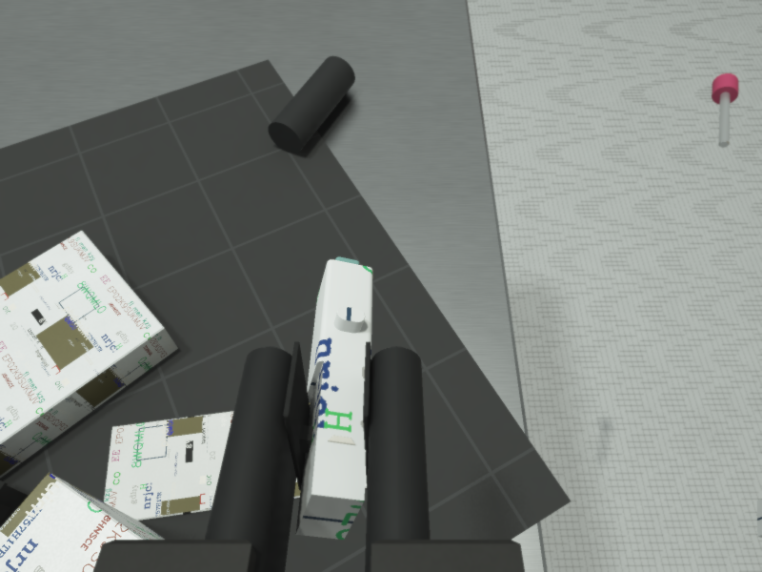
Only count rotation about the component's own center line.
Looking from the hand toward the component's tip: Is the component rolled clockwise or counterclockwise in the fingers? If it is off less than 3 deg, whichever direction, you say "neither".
Clockwise
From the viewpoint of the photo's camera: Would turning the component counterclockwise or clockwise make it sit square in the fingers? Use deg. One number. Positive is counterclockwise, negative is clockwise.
16
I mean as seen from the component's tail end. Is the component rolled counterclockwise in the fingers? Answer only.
No
